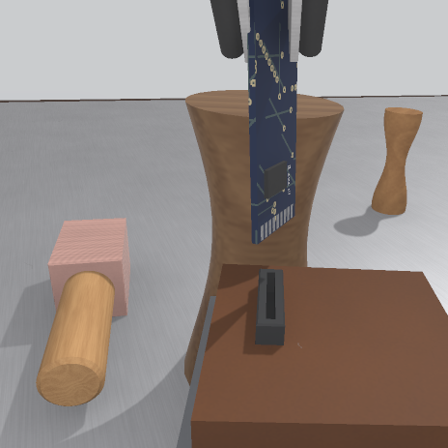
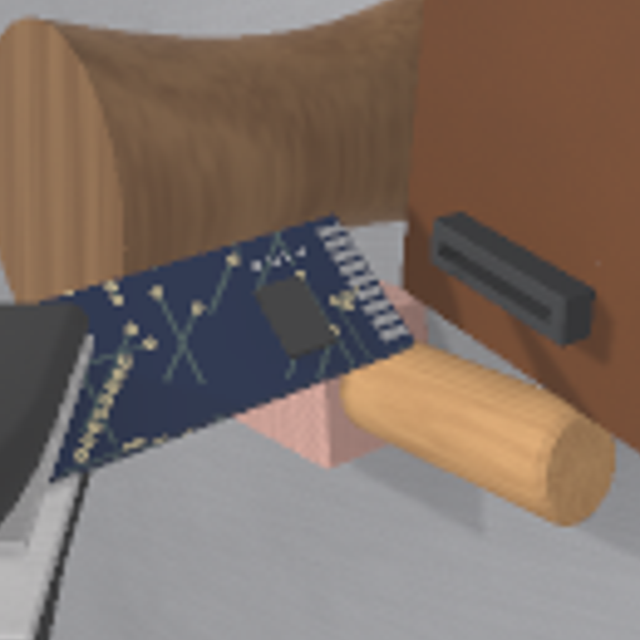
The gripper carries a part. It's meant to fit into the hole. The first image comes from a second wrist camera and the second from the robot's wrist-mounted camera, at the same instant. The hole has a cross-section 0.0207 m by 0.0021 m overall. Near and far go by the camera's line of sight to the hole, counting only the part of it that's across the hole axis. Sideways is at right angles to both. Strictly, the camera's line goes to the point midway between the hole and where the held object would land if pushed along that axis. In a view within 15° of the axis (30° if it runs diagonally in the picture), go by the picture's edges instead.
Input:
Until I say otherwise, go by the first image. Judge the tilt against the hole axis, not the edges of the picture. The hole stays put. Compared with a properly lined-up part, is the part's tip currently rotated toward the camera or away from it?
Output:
The tip is rotated 2° toward the camera.

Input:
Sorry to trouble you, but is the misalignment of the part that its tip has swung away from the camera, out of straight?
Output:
No

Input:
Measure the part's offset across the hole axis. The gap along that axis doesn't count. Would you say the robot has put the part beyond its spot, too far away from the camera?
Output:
Yes

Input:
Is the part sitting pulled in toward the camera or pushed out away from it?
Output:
Pushed out away from the camera, 7.5 mm.

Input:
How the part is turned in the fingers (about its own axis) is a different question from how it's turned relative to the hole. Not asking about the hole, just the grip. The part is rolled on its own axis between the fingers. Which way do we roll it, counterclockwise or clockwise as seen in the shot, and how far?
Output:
Counterclockwise, 27°

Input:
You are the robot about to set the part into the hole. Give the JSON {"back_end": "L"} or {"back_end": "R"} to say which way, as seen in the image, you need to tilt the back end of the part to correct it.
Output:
{"back_end": "R"}

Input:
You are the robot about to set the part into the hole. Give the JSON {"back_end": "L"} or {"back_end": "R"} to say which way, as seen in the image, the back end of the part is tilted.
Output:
{"back_end": "L"}

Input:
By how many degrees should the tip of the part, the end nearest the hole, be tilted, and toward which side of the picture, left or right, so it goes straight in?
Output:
3° to the left

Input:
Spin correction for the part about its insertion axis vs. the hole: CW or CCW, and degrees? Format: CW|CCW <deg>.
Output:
CCW 27

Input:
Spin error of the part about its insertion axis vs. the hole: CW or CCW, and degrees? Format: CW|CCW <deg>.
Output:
CW 27
